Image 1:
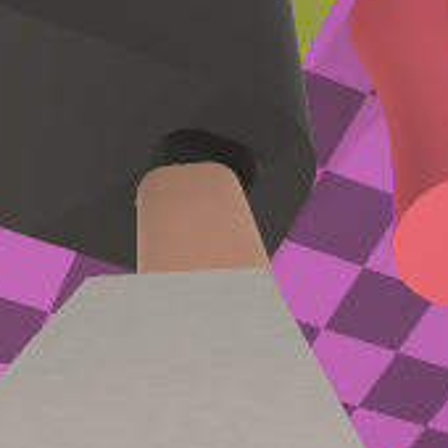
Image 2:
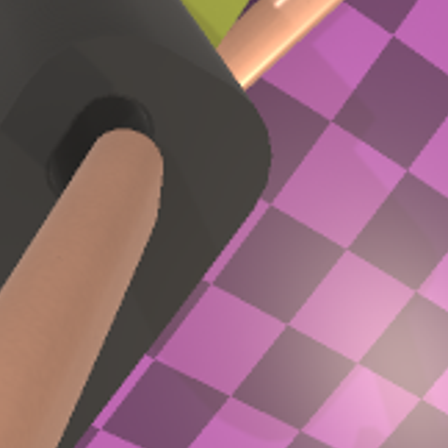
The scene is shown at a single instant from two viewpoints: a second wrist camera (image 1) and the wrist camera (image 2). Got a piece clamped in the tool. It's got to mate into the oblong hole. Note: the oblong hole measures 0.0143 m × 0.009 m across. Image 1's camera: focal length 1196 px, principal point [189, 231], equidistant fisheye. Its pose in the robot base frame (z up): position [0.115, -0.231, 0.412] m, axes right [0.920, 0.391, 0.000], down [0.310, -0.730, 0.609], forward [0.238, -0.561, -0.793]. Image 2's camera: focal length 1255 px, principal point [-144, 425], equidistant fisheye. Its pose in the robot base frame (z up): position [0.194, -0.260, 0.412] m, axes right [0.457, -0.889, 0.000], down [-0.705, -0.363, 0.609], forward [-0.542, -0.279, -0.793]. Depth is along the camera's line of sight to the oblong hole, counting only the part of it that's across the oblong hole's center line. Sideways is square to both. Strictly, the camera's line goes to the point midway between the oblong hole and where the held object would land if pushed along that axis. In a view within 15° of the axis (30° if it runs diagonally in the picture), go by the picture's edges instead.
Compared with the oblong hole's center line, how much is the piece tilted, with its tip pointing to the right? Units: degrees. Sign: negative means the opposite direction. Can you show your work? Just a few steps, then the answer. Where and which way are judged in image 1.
Tip at [189, 196]
20 mm back along its center line: [197, 237]
If it were straight, that would be at [189, 293]
The difference has a component of 8.7 px to the right
At about 8.46 px/mm, that's 8.7 / 8.46 = 1.0 mm
Its rear end leans asin(1.0 / 20) = 3° that way, so its tip points to the left
So: -3
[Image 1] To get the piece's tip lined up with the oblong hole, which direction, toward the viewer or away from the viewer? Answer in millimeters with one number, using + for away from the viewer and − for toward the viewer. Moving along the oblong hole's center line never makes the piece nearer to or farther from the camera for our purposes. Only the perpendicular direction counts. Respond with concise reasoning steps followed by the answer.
Image 1: tip at [189, 196], oblong hole at [208, 164]
Image 2: tip at [123, 186], oblong hole at [99, 151]
Let g be the gap along the axis, d the offset away from image 1's camera, and s the offset to the right in image 1
s ≈ -2.6 mm
In image 1 it looks 4.1 mm out along the axis: 0.56 g + 0.83 d + 0.01 s = 4.1
In image 2 it looks 1.1 mm across the axis (right is positive): 0.88 d + 0.47 s = 1.1
Solving: g = 3.5 mm, d = 2.6 mm
So: -2.6
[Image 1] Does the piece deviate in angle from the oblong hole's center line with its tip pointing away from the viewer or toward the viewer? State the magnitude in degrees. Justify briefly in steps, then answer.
Tip at [189, 196]
20 mm back along its center line: [197, 237]
If it were straight, that would be at [189, 293]
The difference has a component of 48.4 px toward the viewer
At about 6.56 px/mm, that's 48.4 / 6.56 = 7.4 mm
Its rear end leans asin(7.4 / 20) = 22° that way, so its tip points away from the viewer
So: Away, 22°
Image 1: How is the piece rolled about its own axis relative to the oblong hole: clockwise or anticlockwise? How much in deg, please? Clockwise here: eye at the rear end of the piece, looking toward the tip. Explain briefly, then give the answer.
Across its tip, its midline runs from [137, 200] to [241, 191]
Matched to the oblong hole, that would run from [140, 177] to [237, 214]
So it's rolled about 27° anticlockwise
So: Anticlockwise, 27°
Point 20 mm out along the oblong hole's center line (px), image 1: [210, 258]
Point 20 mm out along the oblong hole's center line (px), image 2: [131, 234]
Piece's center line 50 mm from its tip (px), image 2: [10, 399]
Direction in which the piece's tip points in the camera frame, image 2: [0.37, -0.51, 0.78]
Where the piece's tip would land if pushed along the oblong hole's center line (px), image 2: [118, 173]
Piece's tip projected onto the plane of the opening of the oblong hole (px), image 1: [189, 180]
